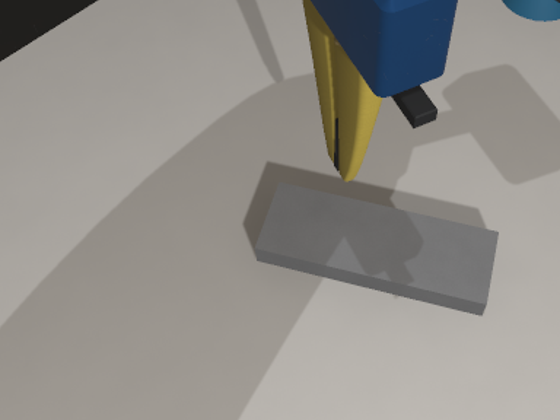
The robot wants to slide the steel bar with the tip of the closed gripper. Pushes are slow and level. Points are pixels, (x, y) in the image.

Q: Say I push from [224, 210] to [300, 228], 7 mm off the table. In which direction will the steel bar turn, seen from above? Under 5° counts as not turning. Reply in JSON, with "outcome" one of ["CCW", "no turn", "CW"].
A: {"outcome": "no turn"}
